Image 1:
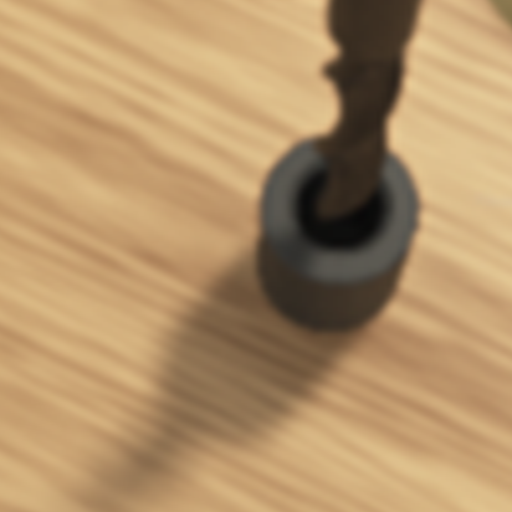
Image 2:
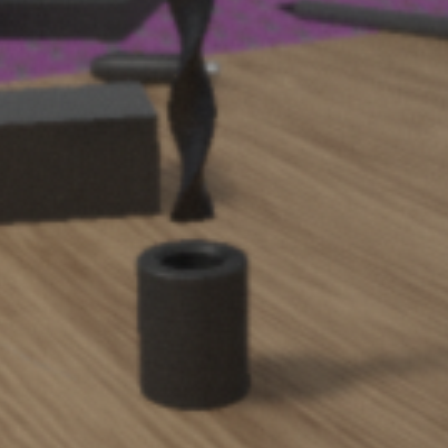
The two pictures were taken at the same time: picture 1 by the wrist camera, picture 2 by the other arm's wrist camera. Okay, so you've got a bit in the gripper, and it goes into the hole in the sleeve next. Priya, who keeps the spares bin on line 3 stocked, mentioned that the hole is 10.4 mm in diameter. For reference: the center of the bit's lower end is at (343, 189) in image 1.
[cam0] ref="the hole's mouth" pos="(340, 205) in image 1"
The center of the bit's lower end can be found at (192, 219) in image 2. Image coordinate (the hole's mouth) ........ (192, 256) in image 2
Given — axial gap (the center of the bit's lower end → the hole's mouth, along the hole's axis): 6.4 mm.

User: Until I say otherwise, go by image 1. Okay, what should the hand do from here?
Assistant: It's lined up and straight, so guide it straight in.
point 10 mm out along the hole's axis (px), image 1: (345, 176)
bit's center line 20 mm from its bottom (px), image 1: (353, 125)
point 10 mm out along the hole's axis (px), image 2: (190, 198)
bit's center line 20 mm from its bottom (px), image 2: (191, 98)
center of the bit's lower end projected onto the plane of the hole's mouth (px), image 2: (193, 256)
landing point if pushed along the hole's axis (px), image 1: (339, 207)
